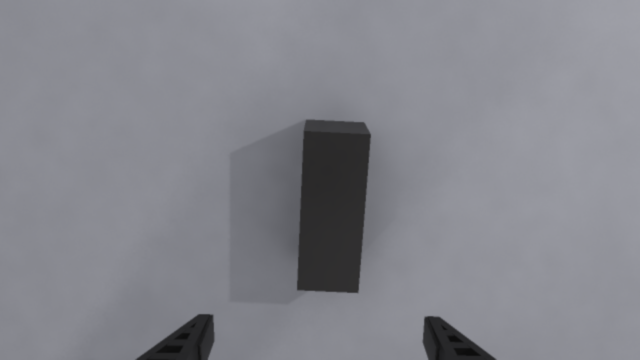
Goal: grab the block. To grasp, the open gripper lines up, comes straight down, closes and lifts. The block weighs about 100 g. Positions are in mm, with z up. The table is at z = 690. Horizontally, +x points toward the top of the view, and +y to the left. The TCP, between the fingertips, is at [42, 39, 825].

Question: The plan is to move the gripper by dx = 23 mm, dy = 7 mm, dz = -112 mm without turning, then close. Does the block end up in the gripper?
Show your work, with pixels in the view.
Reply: Open fingertips: [242, 174] and [371, 175]
Their height above the table: 23 mm
Way in: clear.
The fingers overlap it by 15 mm from their tips.
Width at the pads: 33 mm
Once gripped, the pads press on it about 5° from head-on.
Weight: about 100 g
Center of mass: [331, 204], 17 mm horizontally from the middle of where it's gripped
The pads can hold that.
Answer: Yes.

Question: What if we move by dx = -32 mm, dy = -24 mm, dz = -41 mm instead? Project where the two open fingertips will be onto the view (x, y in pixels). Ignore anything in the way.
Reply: [294, 341] and [457, 343]

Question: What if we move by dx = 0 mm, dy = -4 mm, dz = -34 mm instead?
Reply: [242, 280] and [417, 282]

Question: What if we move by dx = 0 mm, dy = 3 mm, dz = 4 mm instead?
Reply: [202, 334] and [416, 337]

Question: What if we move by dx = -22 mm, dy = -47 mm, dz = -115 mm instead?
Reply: [341, 250] and [463, 251]

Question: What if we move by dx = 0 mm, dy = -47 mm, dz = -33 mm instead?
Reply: [349, 281] and [525, 283]

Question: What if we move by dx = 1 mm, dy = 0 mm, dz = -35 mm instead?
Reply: [232, 276] and [405, 277]

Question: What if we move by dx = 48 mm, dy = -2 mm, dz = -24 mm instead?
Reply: [225, 168] and [422, 170]
